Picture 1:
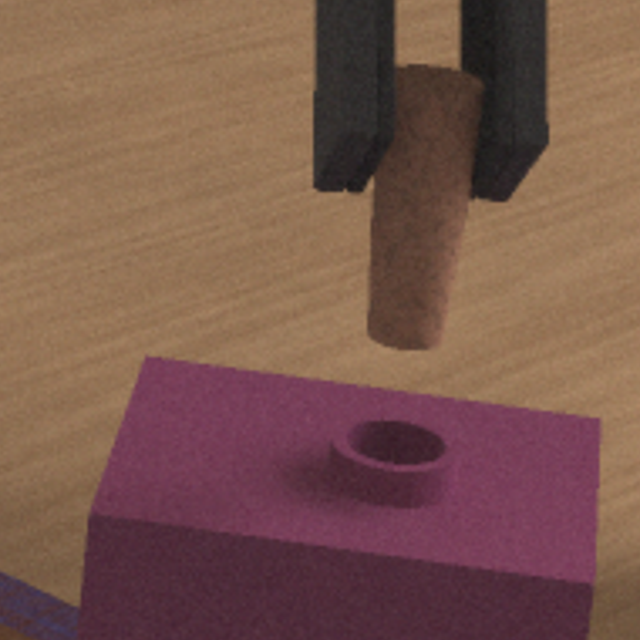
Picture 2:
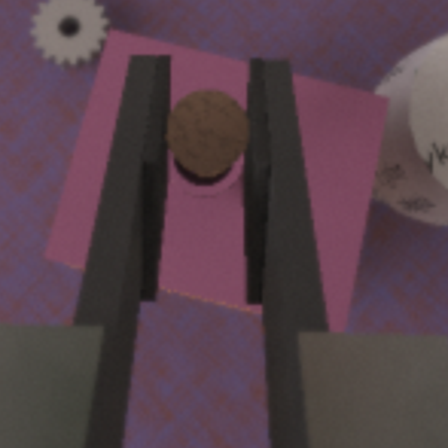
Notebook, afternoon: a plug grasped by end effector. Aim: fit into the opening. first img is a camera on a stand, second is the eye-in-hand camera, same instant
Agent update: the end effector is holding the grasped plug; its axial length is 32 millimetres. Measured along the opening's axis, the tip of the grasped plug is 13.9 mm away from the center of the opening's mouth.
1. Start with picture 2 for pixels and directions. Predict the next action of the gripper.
It's lined up and straight, so guide it straight in.
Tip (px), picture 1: (404, 336)
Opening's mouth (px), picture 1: (395, 442)
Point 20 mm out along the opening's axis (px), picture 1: (413, 289)
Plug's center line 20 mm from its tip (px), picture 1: (422, 179)
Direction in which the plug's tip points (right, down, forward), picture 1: [-0.10, 0.98, 0.19]
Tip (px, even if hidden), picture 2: (206, 147)
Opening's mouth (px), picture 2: (204, 154)
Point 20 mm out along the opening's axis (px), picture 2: (204, 143)
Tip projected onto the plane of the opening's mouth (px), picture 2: (206, 154)
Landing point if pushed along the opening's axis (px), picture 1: (392, 442)
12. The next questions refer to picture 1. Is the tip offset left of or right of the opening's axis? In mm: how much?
0 mm
